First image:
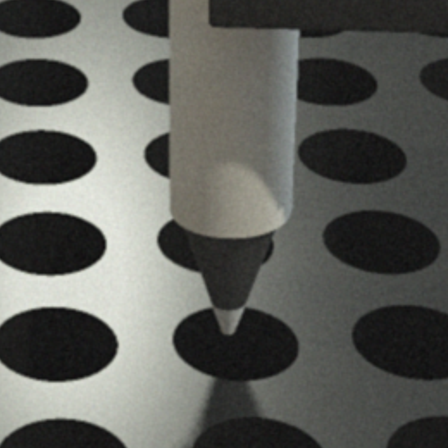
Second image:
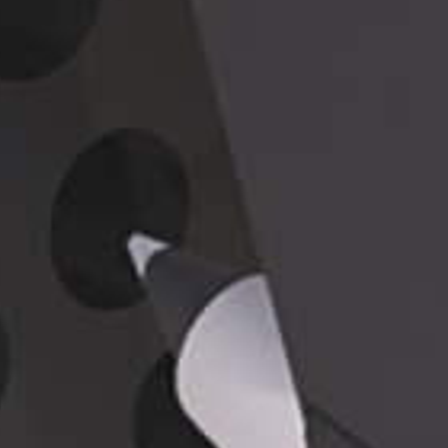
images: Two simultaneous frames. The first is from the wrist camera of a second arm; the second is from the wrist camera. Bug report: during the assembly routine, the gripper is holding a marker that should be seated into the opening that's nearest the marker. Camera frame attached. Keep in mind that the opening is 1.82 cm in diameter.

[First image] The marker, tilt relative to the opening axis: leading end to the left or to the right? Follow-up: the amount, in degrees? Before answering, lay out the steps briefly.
Leading end at [228, 331]
30 mm back along its center line: [231, 142]
If it were straight, that would be at [246, 149]
The difference has a component of 15.4 px to the left
At about 7.55 px/mm, that's 15.4 / 7.55 = 2.0 mm
Its tail end leans asin(2.0 / 30) = 4° that way, so its leading end points to the right
Answer: Right, 4°

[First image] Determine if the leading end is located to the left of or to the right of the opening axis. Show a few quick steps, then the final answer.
Leading end at [228, 331], opening at [235, 342]
Gap along the axis ≈ 1.9 mm
Pushed straight in, it lands at [226, 342]
Its miss has a component of 8.7 px to the left
Scale that way ≈ 7.02 px/mm
Offset = 8.7 / 7.02 = 1.2 mm
Answer: Left

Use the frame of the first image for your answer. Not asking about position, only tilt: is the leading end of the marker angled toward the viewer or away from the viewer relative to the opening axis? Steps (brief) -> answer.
Leading end at [228, 331]
30 mm back along its center line: [231, 142]
If it were straight, that would be at [246, 149]
The difference has a component of 7.3 px away from the viewer
At about 3.8 px/mm, that's 7.3 / 3.8 = 1.9 mm
Its tail end leans asin(1.9 / 30) = 4° that way, so its leading end points toward the viewer
Answer: Toward
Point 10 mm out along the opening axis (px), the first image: [241, 285]
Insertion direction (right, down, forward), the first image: [-0.01, 0.81, 0.59]
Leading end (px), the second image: [135, 243]
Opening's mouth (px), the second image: [121, 223]
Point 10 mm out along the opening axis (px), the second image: [179, 269]
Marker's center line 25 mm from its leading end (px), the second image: [273, 384]
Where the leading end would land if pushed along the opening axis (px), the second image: [125, 234]

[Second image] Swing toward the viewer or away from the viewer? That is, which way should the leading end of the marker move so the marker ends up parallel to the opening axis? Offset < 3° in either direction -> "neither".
neither

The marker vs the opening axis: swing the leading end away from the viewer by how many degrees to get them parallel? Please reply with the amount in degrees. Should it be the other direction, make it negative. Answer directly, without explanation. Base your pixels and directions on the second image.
1
